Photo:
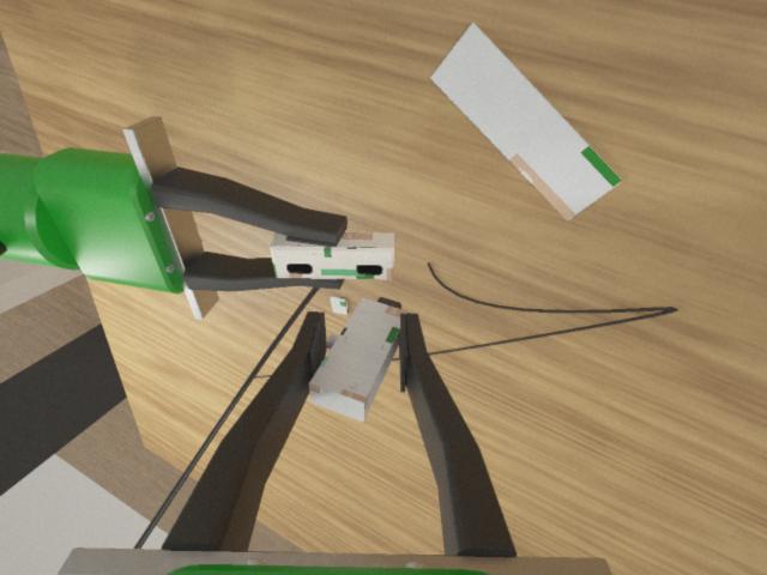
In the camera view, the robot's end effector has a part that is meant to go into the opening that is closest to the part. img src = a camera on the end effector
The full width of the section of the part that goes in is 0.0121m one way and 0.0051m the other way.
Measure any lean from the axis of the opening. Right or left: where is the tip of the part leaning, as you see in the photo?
right
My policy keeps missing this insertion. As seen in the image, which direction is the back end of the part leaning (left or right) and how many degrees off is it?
Left, 20 degrees
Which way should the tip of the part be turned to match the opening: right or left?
Left
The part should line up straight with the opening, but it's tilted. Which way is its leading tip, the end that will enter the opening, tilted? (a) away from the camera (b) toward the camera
b
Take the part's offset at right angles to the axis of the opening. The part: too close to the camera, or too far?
Too far
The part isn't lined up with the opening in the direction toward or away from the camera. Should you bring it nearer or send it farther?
Nearer
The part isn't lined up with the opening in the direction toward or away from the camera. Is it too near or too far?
Too far
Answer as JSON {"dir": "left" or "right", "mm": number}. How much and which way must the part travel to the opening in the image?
{"dir": "left", "mm": 10.8}
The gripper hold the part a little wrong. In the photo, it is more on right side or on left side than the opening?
Right side
